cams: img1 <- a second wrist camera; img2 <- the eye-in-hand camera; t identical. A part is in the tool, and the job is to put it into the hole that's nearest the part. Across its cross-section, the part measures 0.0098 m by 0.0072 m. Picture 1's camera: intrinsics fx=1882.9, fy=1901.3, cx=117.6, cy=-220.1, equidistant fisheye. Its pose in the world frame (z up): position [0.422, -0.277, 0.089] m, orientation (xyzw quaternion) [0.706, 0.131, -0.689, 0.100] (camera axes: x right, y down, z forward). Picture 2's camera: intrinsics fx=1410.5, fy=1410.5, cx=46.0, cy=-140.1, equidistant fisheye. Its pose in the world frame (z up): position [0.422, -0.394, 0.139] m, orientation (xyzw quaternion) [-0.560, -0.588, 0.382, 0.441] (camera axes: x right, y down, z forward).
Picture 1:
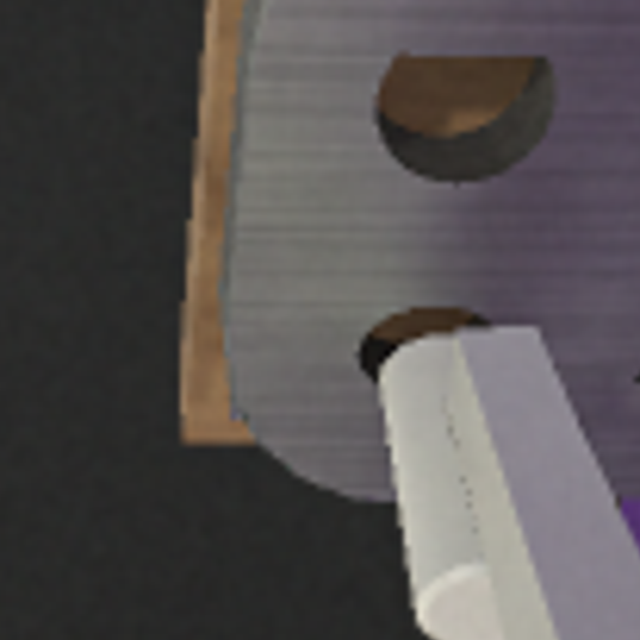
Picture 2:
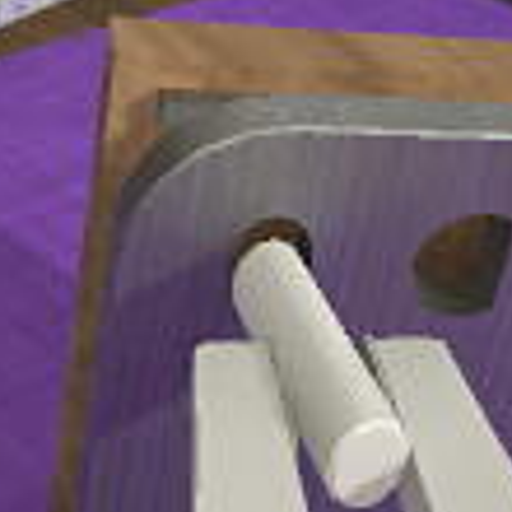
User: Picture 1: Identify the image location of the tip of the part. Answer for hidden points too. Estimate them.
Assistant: [443, 372]

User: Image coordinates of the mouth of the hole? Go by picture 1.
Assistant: [429, 351]

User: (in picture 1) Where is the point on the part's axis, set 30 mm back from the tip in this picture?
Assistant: [492, 603]

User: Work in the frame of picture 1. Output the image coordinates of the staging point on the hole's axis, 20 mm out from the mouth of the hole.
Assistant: [475, 521]

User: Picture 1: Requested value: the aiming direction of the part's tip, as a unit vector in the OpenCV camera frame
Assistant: [0.05, -0.20, 0.98]

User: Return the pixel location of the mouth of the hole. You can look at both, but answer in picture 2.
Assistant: [270, 262]

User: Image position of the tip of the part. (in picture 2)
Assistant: [265, 279]

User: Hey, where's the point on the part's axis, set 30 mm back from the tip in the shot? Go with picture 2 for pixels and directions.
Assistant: [366, 461]

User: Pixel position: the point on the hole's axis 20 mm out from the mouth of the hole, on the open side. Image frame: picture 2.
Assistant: [304, 387]

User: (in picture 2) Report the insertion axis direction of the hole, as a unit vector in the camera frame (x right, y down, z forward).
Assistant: [-0.02, -0.32, 0.95]

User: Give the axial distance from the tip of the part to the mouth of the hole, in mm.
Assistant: 2 mm

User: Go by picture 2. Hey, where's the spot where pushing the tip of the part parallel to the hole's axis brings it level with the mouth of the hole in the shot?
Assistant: [263, 268]

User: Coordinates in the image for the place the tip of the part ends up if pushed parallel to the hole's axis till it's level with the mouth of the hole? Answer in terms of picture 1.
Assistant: [439, 359]

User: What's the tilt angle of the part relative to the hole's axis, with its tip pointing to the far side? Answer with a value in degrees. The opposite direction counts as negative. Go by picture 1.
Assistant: 8

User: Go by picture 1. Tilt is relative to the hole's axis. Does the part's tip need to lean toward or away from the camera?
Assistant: It needs to lean toward the camera.

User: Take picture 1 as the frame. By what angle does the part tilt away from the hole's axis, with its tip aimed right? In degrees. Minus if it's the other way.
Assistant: 1

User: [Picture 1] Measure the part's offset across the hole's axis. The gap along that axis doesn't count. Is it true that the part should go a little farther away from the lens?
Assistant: No

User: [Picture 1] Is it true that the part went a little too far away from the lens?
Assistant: Yes

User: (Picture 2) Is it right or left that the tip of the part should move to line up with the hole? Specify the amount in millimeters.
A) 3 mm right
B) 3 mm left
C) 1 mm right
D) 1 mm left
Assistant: C

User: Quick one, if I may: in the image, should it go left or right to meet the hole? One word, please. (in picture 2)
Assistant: right
